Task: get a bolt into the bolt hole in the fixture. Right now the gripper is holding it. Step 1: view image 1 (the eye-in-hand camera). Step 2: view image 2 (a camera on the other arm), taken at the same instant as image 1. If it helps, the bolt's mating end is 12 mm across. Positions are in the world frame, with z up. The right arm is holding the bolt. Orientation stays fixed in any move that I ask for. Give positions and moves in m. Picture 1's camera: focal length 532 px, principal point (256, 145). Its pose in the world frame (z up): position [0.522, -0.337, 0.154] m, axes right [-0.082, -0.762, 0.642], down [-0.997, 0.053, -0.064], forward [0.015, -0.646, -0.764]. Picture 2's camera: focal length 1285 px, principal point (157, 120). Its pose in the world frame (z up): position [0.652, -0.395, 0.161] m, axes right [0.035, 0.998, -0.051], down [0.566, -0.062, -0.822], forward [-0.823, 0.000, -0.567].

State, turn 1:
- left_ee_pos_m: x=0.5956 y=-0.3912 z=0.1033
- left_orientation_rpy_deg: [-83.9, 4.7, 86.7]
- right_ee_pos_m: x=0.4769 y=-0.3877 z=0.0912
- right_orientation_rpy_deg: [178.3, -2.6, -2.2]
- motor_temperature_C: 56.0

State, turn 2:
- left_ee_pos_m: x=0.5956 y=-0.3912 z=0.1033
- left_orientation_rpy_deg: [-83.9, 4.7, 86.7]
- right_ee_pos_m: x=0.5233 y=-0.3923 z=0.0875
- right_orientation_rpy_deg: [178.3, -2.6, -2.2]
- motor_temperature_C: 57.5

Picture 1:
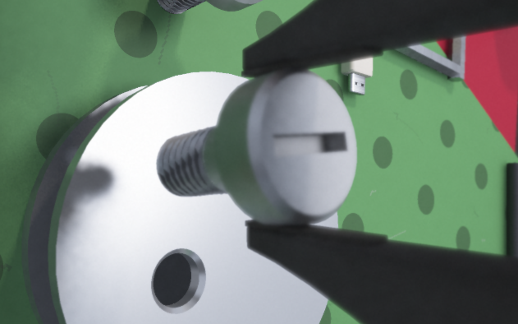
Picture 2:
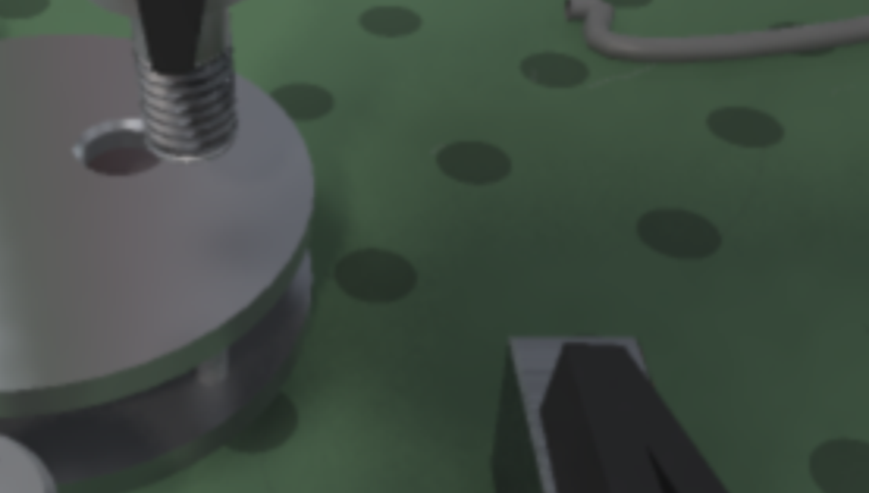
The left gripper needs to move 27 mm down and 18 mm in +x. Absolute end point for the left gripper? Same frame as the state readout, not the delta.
x=0.6136 y=-0.3912 z=0.0763

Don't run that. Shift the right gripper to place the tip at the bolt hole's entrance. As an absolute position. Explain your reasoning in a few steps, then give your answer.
Now at x=0.5233 y=-0.3923 z=0.0875
Move by x=-0.0263 y=-0.0096 z=-0.0199
x: 0.5233 - 0.0263 = 0.4970
y: -0.3923 - 0.0096 = -0.4019
z: 0.0875 - 0.0199 = 0.0676
=> x=0.4970 y=-0.4019 z=0.0676
